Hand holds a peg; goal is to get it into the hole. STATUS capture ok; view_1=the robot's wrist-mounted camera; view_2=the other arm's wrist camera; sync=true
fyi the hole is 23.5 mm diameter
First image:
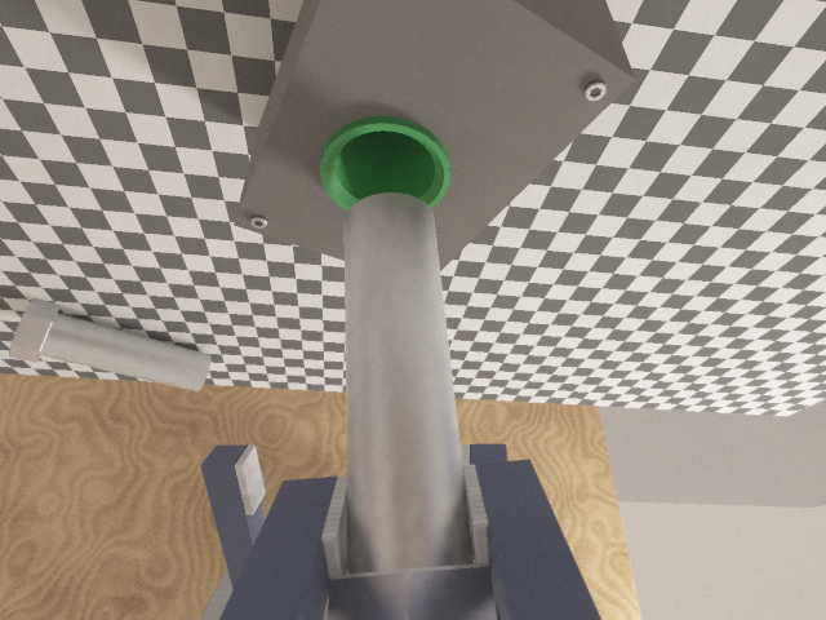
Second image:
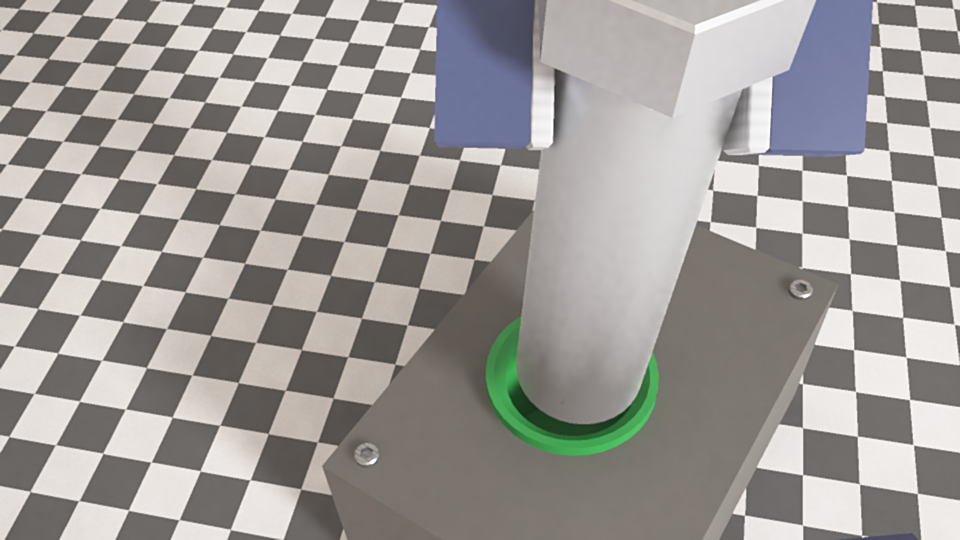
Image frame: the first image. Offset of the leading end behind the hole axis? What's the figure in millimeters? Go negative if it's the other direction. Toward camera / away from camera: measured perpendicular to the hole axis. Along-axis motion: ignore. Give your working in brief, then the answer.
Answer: The first image: leading end at (389, 223), hole at (385, 177)
The second image: leading end at (578, 366), hole at (571, 371)
Let g be the gap along the axis, d the offset away from the first image's camera, and s the offset to the right in the first image
s ≈ 1.3 mm
In the first image it looks 10.1 mm out along the axis: 0.69 g + 0.73 d - 0.01 s = 10.1
In the second image it looks 0.9 mm out along the axis: 0.55 g - 0.83 d - 0.02 s = 0.9
Solving: g = 9.3 mm, d = 5.1 mm
Answer: 5.1
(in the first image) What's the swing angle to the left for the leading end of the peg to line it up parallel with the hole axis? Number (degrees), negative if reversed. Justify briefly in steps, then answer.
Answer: Leading end at (389, 223)
50 mm back along its center line: (402, 436)
If it were straight, that would be at (382, 432)
The difference has a component of 21.1 px to the right
At about 5.44 px/mm, that's 21.1 / 5.44 = 3.9 mm
Its back end leans asin(3.9 / 50) = 4° that way, so its leading end points to the left
Answer: -4
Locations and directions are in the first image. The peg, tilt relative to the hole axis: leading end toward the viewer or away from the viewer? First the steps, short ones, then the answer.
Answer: If it were straight, the peg would be seen about 48° from end-on
It's seen about 52° from end-on
Its back end leans 52 - 48 = 4° away from the viewer, so its leading end points toward the viewer
Answer: toward
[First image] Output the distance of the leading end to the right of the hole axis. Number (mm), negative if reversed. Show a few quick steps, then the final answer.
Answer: Leading end at (389, 223), hole at (385, 177)
Gap along the axis ≈ 9.4 mm
Pushed straight in, it lands at (390, 193)
Its miss has a component of 5.5 px to the right
Scale that way ≈ 4.2 px/mm
Offset = 5.5 / 4.2 = 1.3 mm
Answer: 1.3
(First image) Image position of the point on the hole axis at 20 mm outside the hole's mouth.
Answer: (382, 244)
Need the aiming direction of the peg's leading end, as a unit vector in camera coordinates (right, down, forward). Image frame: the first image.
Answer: [-0.07, -0.88, 0.47]
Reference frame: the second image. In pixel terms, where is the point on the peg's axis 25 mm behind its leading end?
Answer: (598, 280)
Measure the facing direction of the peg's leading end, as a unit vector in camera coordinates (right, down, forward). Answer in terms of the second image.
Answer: [-0.03, 0.58, 0.81]
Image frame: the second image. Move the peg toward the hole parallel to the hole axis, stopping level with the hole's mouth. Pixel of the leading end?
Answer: (576, 397)
